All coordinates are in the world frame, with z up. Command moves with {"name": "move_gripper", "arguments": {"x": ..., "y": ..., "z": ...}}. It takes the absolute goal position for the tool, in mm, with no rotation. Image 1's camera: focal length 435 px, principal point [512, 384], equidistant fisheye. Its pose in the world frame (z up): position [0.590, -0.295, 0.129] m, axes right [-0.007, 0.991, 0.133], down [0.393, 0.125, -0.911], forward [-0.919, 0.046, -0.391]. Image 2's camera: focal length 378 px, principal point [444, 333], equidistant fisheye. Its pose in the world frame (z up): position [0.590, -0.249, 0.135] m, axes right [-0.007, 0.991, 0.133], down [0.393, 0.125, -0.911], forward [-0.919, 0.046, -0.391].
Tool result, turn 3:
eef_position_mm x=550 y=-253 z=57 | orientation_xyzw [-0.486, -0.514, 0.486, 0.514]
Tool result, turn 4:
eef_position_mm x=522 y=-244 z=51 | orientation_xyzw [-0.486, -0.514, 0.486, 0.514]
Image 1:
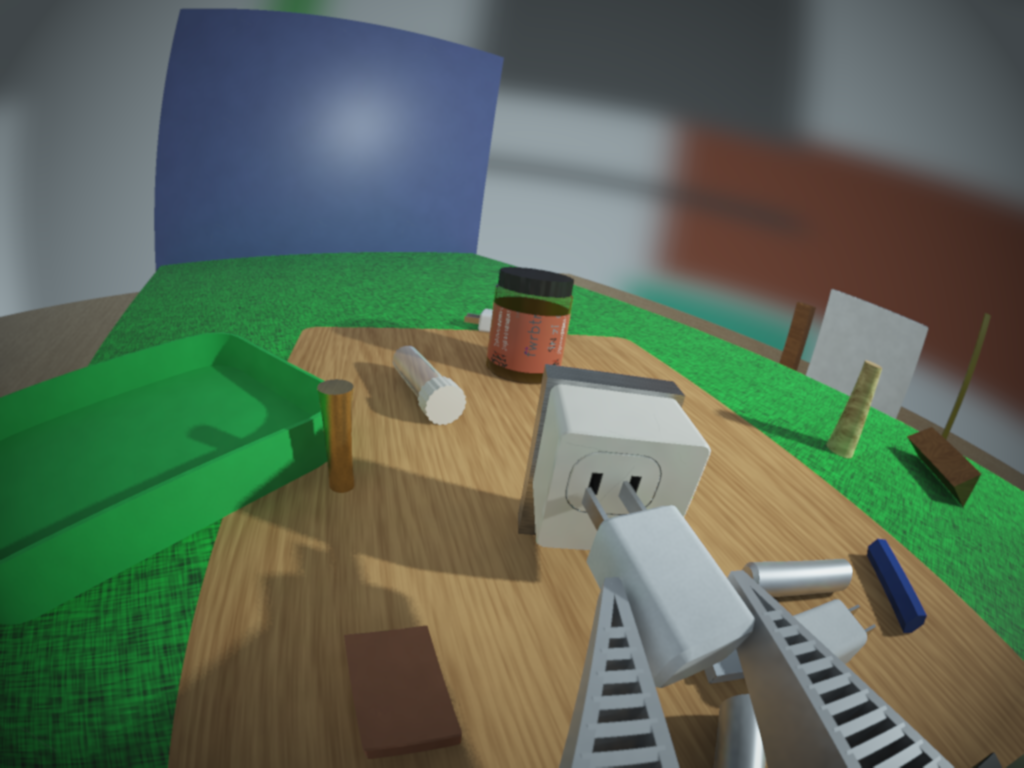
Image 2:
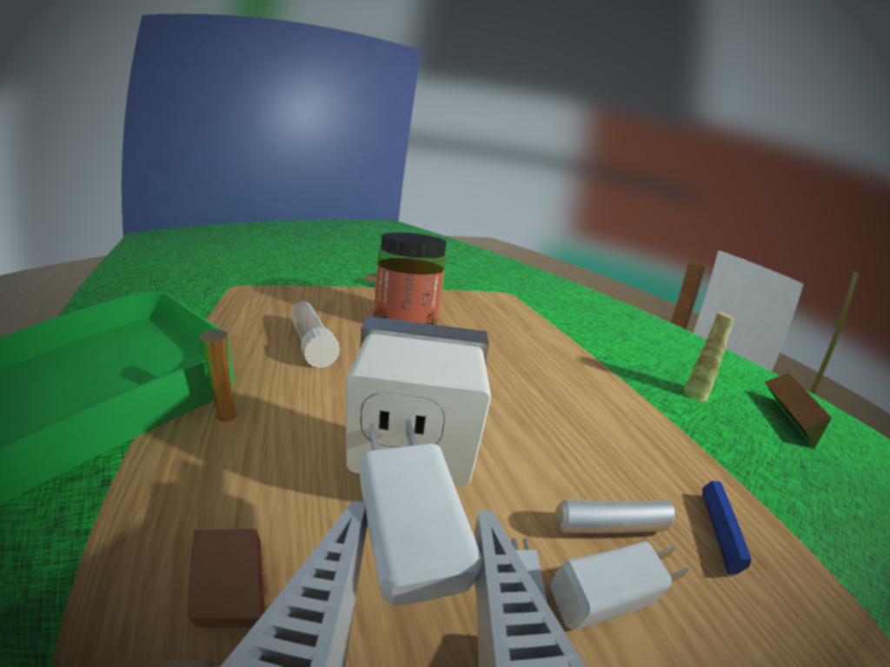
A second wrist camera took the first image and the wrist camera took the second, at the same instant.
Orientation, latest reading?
[-0.486, -0.514, 0.486, 0.514]
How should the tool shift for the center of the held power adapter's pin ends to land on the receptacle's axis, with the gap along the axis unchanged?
{"name": "move_gripper", "arguments": {"x": 522, "y": -240, "z": 51}}
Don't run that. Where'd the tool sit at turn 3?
x=550 y=-253 z=57
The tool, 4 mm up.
{"name": "move_gripper", "arguments": {"x": 522, "y": -244, "z": 55}}
